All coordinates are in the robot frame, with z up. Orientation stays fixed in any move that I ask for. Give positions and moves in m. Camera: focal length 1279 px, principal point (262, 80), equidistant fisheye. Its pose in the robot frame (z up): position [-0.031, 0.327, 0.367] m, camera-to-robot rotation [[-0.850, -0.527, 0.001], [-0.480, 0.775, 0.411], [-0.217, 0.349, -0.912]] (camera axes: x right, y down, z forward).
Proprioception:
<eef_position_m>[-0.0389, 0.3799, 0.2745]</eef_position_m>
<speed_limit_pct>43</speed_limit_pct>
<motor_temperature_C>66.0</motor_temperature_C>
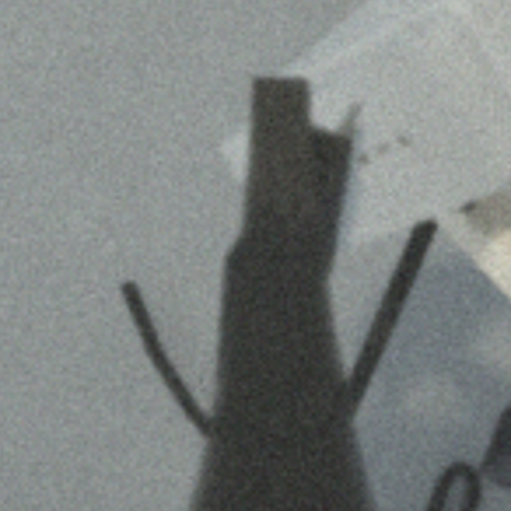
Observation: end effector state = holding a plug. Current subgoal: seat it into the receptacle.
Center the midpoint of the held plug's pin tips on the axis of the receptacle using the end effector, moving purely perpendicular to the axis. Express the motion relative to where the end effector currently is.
[-0.0002, 0.0046, -0.0014]
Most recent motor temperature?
66.0 C
